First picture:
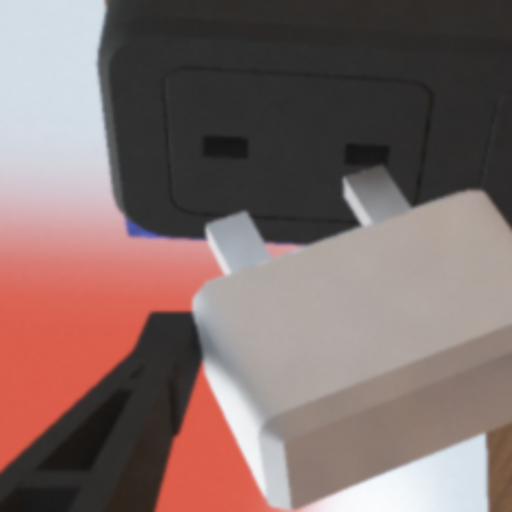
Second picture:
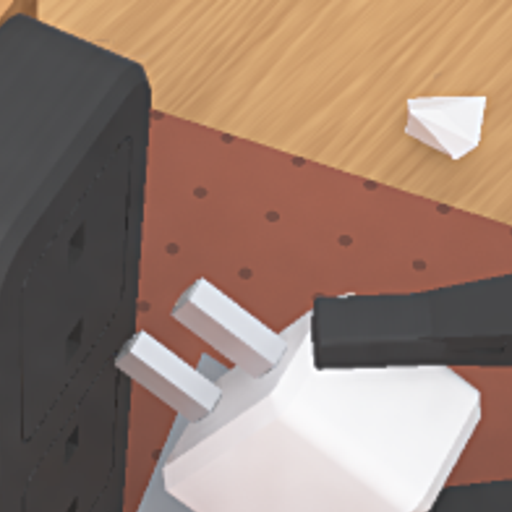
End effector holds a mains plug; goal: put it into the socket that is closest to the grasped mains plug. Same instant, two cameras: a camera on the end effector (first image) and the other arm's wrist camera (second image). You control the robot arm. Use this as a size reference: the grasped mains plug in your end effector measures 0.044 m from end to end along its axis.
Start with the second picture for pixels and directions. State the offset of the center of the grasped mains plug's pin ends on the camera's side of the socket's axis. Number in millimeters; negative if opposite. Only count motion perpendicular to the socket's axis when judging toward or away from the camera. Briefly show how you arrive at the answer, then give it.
The second picture: leading end at (154, 321), socket at (75, 295)
The first picture: leading end at (294, 201), socket at (296, 151)
Let g be the gap along the axis, d the offset away from the second picture's camera, and s the offset downward in the second picture
s ≈ -1.3 mm
In the second picture it looks 11.9 mm out along the axis: 0.96 g + 0.29 d = 11.9
In the first picture it looks 0.1 mm across the axis (right is positive): 0.82 d + 0.57 s = 0.1
Solving: g = 12.1 mm, d = 1.0 mm
So: -1.0
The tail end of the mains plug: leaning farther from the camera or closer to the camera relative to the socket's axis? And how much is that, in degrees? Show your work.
If it were straight, the mains plug would be seen about 76° from end-on
It's seen about 97° from end-on
Its tail end leans 97 - 76 = 21° farther from the camera, so its leading end points closer to the camera
So: 21 deg farther
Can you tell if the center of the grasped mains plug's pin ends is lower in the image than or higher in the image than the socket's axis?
higher
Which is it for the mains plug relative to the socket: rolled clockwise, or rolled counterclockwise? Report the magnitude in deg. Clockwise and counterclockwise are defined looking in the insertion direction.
5 deg counterclockwise
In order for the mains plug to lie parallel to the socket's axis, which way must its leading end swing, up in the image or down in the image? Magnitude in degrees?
12 deg down
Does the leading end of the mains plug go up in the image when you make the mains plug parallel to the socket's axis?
no
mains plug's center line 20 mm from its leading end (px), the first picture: (350, 295)
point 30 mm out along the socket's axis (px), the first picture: (289, 301)
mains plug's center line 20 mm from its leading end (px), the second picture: (262, 403)
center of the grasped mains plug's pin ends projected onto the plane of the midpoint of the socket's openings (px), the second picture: (80, 288)
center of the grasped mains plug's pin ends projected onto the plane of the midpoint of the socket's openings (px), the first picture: (297, 143)
